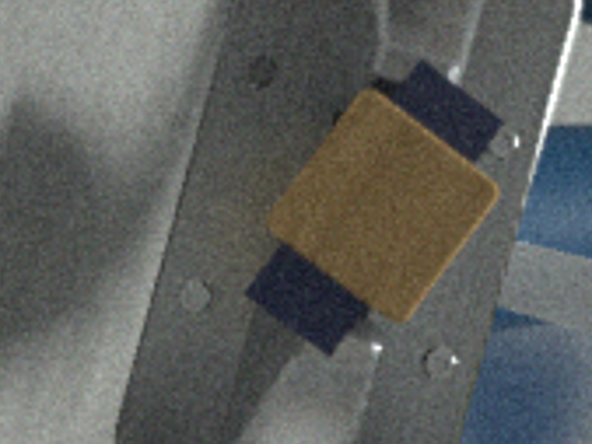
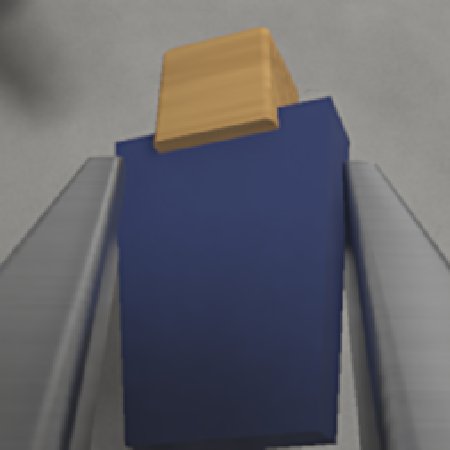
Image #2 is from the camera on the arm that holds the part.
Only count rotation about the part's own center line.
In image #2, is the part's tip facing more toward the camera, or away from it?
Away
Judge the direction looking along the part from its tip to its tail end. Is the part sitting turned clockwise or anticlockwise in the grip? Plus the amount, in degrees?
Clockwise, 21°
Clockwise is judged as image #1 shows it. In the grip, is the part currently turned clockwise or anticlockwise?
Clockwise
